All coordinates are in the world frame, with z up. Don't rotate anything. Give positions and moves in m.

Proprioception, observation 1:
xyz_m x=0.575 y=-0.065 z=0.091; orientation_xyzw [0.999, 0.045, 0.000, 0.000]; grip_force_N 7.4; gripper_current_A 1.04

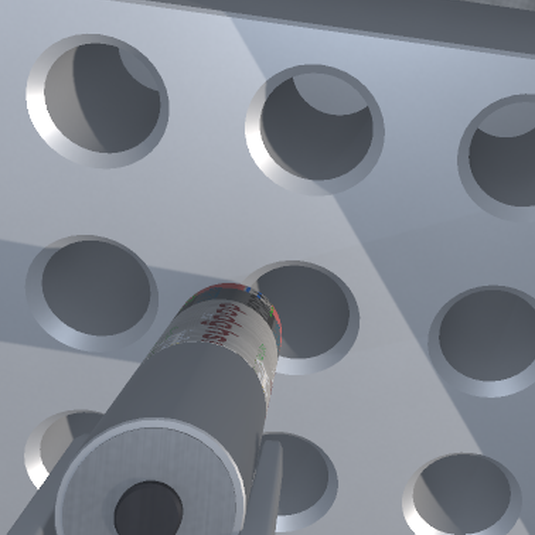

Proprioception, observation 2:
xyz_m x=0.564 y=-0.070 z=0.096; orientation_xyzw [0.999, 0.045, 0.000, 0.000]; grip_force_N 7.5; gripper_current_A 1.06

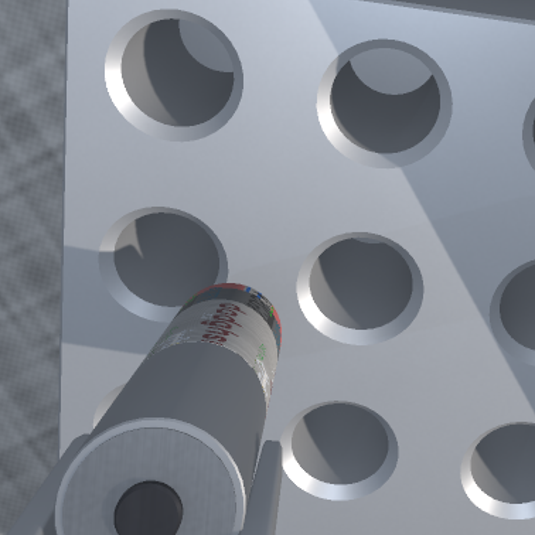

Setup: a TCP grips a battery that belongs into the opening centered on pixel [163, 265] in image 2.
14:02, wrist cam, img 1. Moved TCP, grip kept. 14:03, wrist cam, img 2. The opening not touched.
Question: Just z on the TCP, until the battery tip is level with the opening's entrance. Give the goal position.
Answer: x=0.564 y=-0.070 z=0.087
